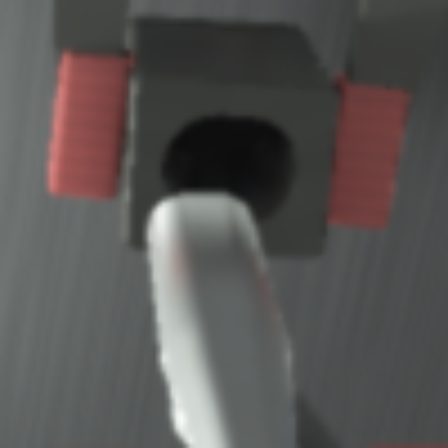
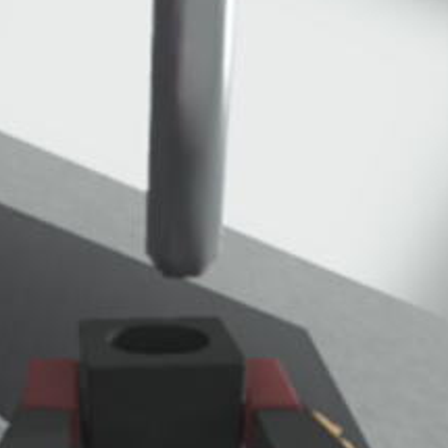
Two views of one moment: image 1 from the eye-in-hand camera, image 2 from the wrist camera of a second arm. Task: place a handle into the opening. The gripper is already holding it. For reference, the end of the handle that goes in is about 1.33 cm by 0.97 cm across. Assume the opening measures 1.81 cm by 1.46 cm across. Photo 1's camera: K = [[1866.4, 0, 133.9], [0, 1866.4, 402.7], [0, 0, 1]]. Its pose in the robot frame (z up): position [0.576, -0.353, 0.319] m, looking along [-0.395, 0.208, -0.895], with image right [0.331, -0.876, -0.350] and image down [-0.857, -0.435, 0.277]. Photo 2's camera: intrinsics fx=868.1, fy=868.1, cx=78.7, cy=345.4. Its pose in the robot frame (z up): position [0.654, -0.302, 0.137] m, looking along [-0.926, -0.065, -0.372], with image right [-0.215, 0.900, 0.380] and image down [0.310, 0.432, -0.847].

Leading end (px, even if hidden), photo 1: (199, 222)
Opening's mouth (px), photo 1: (230, 170)
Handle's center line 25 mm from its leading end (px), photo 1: (212, 286)
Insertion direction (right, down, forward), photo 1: [-0.03, -0.38, 0.92]
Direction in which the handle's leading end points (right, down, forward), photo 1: [-0.03, -0.38, 0.92]
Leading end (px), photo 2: (181, 273)
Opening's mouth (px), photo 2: (158, 339)
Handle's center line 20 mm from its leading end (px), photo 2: (186, 158)
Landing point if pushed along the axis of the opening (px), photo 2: (179, 330)
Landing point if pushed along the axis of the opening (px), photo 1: (194, 199)
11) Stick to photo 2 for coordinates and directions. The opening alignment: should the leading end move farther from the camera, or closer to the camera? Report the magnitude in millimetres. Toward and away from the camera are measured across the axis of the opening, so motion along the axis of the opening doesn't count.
5 mm closer
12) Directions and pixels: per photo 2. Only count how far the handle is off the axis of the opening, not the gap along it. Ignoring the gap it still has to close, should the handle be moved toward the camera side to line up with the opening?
Yes
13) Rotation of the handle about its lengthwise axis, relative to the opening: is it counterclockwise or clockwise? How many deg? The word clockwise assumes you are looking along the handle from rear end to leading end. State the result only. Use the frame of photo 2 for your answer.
4 degrees counterclockwise
